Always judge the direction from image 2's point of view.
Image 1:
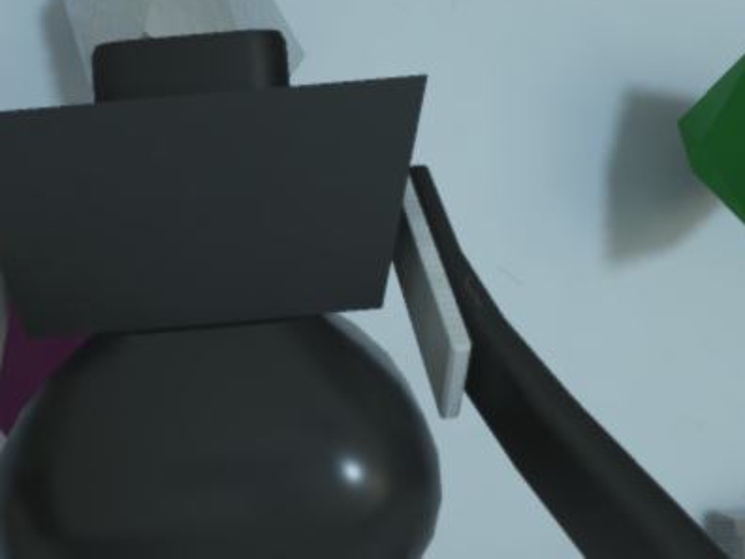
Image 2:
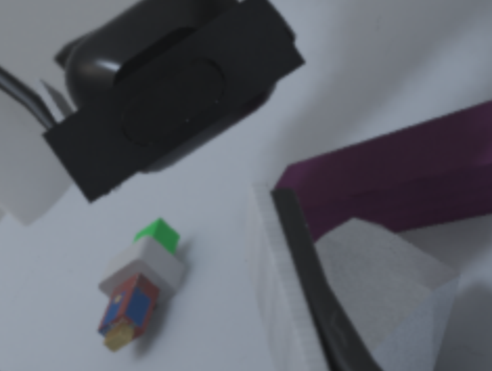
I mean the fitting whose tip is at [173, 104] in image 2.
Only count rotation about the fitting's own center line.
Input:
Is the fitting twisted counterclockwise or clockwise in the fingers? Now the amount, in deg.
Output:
6° clockwise
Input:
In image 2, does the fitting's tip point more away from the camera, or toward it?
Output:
toward
